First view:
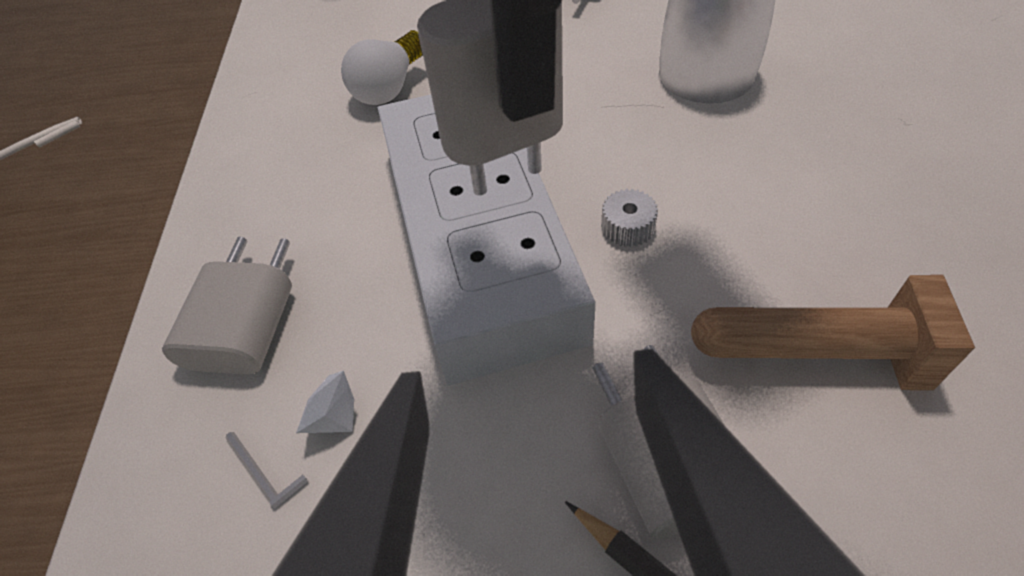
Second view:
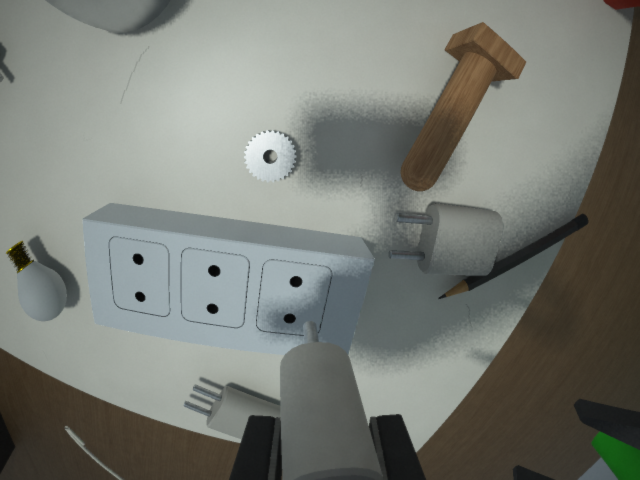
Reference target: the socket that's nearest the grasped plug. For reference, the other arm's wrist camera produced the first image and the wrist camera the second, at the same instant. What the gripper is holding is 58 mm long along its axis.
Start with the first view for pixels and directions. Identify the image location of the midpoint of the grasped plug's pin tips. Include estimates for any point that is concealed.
(508, 180)
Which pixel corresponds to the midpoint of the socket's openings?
(502, 249)
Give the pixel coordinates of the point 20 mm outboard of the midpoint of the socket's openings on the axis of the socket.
(497, 212)
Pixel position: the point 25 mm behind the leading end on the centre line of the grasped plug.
(501, 117)
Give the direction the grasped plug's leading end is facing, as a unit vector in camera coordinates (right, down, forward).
[0.07, 0.60, 0.80]
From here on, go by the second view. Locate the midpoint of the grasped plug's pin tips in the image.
(309, 348)
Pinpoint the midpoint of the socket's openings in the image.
(292, 300)
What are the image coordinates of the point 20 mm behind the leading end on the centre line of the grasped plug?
(315, 390)
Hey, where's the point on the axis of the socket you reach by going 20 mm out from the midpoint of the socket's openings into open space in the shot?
(294, 327)
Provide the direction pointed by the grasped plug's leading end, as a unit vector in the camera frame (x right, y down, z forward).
[-0.10, -0.35, 0.93]
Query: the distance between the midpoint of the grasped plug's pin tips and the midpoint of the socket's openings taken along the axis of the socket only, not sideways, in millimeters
37
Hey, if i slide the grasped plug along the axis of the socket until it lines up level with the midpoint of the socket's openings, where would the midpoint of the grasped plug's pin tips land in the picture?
(303, 294)
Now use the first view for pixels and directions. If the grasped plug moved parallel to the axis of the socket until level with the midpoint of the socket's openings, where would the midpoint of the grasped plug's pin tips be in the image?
(515, 255)
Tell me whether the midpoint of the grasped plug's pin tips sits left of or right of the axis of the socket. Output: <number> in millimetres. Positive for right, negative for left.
+4
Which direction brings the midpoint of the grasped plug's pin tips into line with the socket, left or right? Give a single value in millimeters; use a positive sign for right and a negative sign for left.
-4
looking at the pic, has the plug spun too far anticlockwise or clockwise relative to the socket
anticlockwise
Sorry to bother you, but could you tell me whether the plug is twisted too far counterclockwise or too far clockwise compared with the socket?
Counterclockwise
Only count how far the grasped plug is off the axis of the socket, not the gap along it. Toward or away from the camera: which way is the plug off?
Toward the camera
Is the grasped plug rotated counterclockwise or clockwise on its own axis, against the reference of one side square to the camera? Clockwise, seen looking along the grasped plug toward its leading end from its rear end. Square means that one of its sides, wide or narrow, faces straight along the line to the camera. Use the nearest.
counterclockwise
